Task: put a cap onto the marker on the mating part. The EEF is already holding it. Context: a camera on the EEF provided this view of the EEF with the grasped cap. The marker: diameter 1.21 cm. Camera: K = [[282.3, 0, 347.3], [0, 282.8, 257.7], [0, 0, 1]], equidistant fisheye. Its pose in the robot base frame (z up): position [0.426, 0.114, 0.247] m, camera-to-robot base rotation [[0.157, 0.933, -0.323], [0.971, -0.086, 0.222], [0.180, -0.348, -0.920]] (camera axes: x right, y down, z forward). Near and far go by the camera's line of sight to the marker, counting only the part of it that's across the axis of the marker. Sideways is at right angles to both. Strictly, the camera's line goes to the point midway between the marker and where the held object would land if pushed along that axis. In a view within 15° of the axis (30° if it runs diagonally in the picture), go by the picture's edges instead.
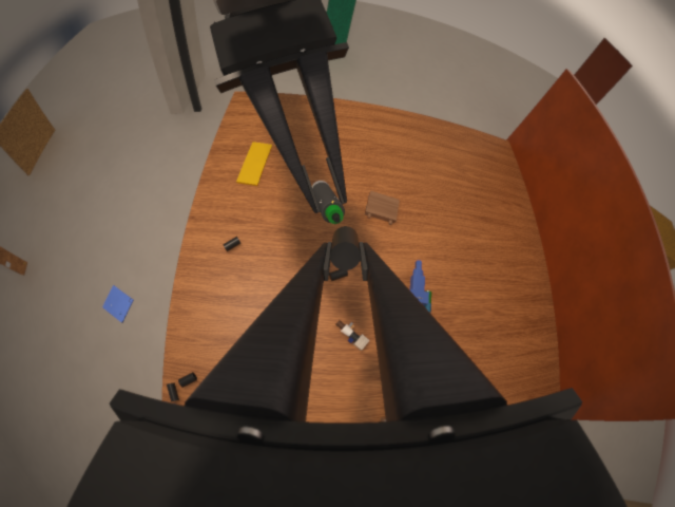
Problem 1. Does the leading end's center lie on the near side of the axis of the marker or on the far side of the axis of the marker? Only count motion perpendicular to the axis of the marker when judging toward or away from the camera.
far side
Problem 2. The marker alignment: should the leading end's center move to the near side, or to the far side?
near side
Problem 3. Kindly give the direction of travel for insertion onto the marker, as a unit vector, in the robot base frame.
[-0.76, 0.00, -0.65]
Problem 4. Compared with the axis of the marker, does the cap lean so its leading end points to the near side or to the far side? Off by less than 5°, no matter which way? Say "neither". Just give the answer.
far side
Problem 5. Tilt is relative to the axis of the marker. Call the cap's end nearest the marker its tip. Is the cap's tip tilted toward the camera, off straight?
No.
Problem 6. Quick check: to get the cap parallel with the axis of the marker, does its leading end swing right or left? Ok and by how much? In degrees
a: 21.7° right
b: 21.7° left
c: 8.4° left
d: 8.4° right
c
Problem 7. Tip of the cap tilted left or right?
Right
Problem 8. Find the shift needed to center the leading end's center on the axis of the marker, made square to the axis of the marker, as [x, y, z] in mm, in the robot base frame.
[-2.2, -0.3, 2.6]
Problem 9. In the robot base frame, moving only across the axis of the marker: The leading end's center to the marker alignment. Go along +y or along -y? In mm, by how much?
-y, 0.3 mm
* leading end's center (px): (345, 238)
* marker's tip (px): (337, 219)
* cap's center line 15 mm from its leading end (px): (345, 246)
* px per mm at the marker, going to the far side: 1.3
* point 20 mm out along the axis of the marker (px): (344, 231)
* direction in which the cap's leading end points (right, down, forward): [-0.01, -0.38, 0.93]
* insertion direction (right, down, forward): [-0.24, -0.48, 0.84]
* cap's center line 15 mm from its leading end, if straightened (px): (351, 249)
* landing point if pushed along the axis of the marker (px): (337, 224)
